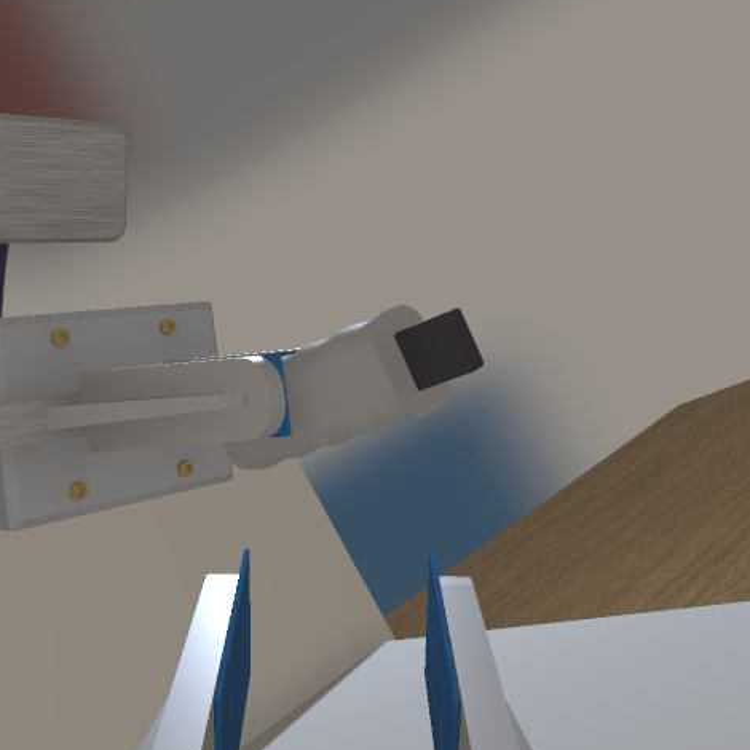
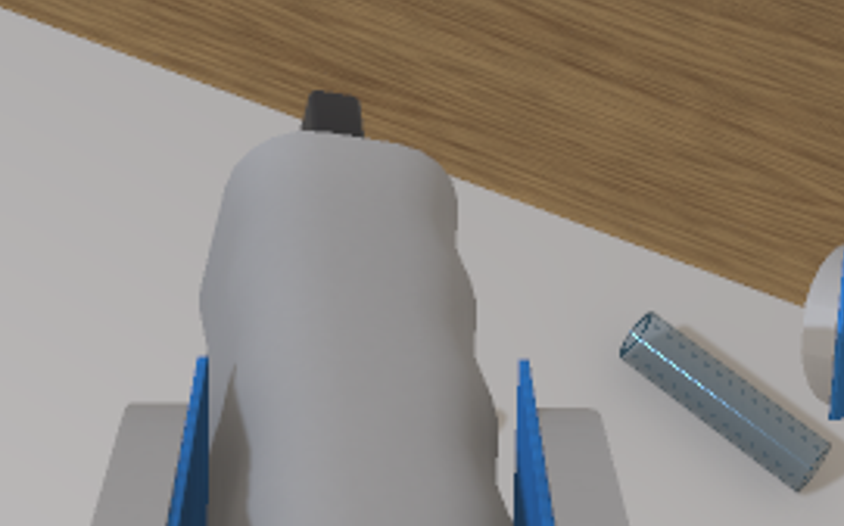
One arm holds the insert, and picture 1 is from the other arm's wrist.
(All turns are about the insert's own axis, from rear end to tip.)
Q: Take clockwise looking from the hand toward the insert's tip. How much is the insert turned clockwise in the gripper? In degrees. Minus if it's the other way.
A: 13
